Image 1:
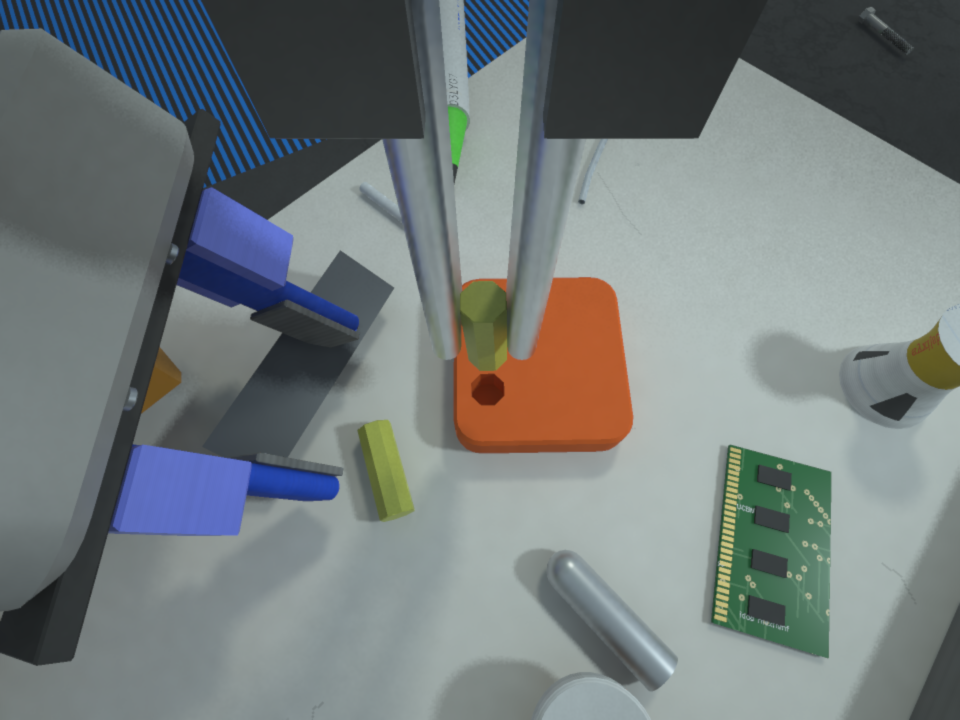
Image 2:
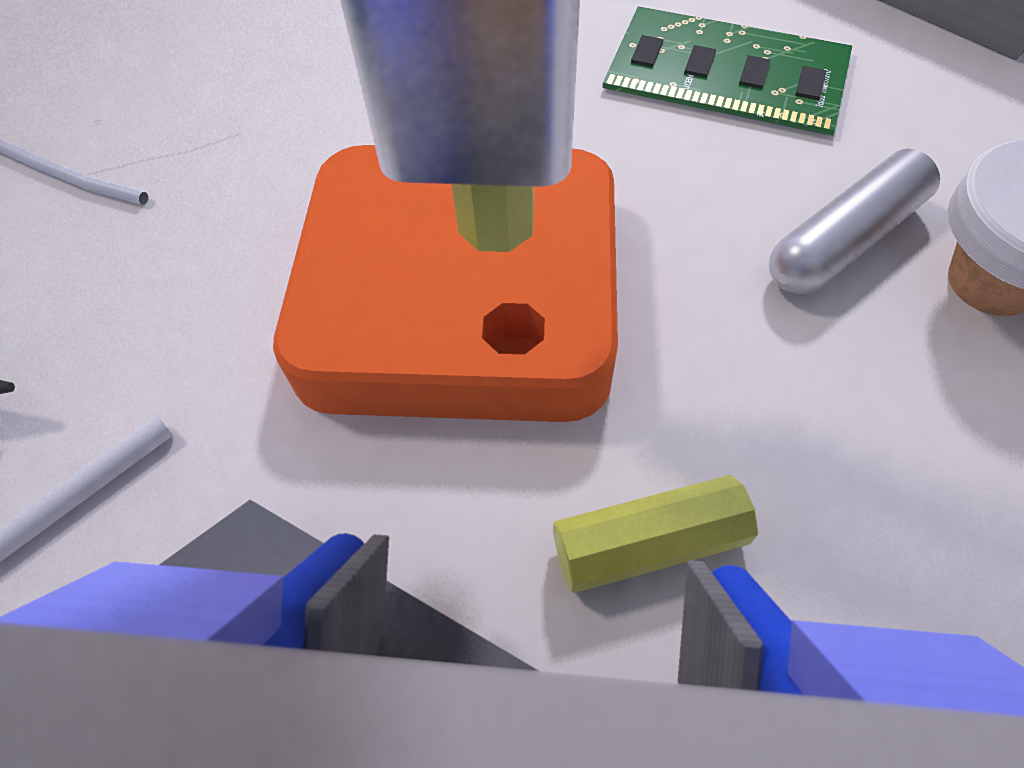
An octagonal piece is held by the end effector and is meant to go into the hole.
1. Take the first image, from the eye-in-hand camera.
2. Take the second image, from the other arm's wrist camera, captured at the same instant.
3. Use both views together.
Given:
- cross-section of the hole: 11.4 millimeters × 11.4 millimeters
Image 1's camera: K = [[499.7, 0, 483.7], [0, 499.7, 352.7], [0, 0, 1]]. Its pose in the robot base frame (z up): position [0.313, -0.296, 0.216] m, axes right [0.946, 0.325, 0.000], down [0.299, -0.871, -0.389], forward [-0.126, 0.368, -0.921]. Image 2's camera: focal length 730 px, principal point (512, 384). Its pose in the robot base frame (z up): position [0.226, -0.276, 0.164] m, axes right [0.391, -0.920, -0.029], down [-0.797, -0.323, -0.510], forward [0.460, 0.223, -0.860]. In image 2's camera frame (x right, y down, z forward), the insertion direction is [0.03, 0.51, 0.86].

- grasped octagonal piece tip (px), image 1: (487, 353)
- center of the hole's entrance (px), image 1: (487, 389)
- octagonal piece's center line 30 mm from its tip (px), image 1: (483, 304)
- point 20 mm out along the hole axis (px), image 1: (488, 368)
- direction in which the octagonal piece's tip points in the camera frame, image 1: [0.04, 0.39, 0.92]
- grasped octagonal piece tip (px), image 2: (496, 223)
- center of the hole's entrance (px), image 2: (513, 328)
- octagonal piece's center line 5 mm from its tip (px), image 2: (495, 200)
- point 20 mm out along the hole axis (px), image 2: (510, 256)
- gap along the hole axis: 0.0275 m
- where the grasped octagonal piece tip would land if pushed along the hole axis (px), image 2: (503, 328)
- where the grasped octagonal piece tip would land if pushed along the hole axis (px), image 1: (487, 384)

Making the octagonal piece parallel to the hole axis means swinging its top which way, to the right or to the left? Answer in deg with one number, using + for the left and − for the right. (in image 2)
0
